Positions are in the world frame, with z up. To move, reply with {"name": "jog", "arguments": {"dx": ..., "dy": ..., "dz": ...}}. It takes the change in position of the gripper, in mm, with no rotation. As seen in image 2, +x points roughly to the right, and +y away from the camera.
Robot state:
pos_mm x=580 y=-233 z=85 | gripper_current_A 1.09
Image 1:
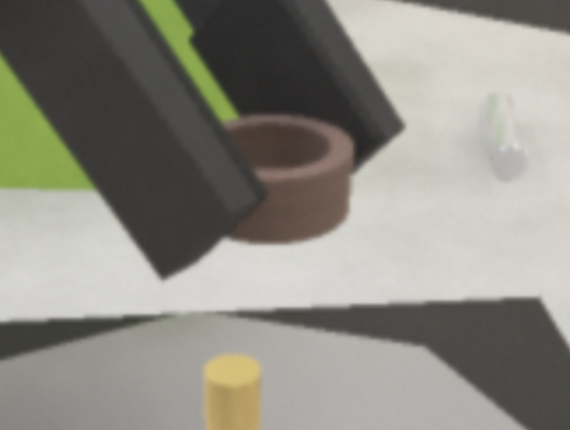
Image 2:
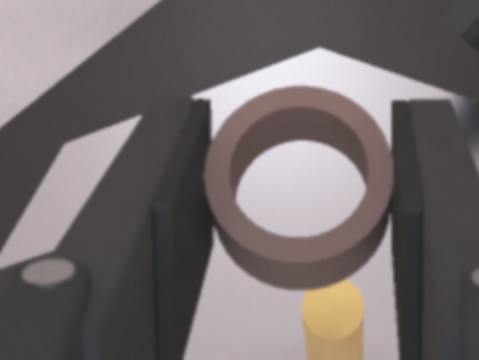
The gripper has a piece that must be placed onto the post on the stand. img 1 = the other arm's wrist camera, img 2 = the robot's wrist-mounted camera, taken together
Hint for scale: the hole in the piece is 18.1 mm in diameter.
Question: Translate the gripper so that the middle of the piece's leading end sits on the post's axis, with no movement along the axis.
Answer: {"name": "jog", "arguments": {"dx": 3, "dy": -5, "dz": 0}}

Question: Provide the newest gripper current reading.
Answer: 1.09 A
